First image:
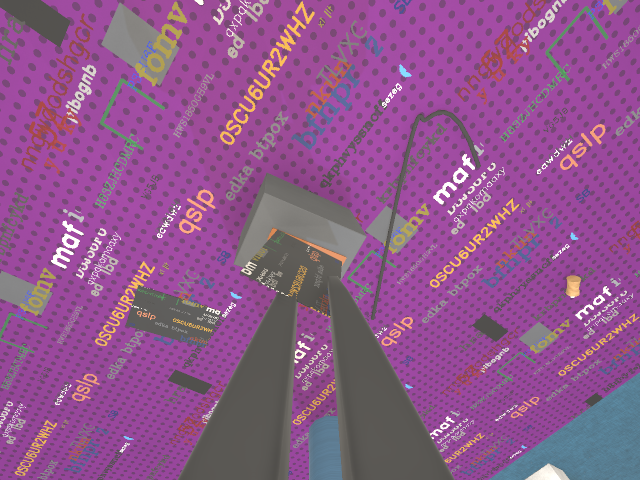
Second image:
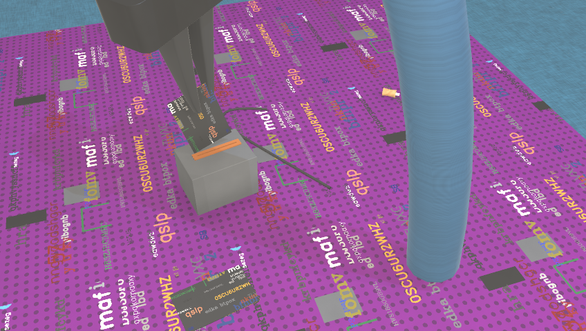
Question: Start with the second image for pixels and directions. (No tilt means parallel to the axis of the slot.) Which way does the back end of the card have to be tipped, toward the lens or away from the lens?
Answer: Away from the lens

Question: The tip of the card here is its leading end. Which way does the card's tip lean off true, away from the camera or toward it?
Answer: Away

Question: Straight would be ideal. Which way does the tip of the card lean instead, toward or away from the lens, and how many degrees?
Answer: Away from the lens, 3.0°

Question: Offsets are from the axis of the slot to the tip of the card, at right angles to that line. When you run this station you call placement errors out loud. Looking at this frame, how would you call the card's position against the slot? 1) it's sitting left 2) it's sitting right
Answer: 1

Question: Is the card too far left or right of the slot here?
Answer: left

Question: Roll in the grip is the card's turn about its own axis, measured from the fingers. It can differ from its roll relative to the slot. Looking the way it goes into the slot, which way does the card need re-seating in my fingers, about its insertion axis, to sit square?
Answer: Counterclockwise

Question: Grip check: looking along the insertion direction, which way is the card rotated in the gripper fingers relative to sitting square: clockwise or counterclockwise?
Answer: Clockwise

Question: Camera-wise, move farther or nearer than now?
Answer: Nearer

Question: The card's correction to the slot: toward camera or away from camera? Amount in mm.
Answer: Toward camera, 4.8 mm.

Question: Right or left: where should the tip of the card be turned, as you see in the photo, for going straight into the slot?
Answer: left

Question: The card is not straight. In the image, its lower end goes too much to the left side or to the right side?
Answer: right

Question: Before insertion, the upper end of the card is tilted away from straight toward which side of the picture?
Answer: Left
